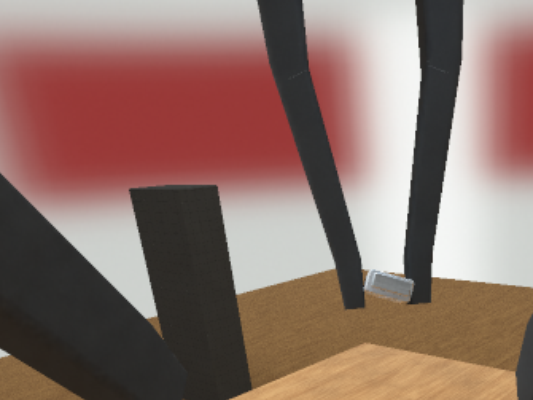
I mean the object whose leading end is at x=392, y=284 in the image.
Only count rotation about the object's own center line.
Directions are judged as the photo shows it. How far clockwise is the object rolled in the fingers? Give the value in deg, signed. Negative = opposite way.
+20
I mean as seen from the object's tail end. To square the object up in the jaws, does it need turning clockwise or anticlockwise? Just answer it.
Clockwise
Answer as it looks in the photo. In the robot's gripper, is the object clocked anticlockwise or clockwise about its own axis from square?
Clockwise
